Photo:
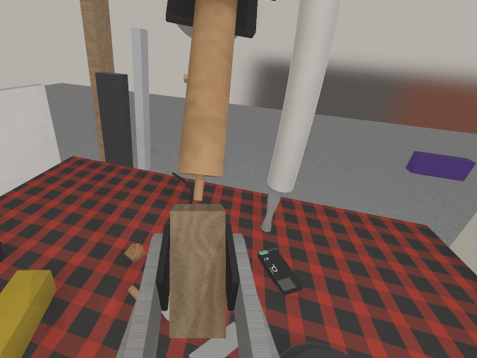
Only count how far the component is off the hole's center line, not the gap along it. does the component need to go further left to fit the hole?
yes
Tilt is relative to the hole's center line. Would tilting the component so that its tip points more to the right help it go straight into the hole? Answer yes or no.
yes
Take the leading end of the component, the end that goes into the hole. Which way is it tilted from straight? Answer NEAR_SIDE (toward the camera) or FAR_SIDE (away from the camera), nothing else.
NEAR_SIDE
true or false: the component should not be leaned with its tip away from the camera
false
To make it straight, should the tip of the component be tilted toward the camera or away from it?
The tip should be tilted 5° away from the camera.
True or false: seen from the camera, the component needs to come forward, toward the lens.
False
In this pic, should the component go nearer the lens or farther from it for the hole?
Farther
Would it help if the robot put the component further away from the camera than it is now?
Yes
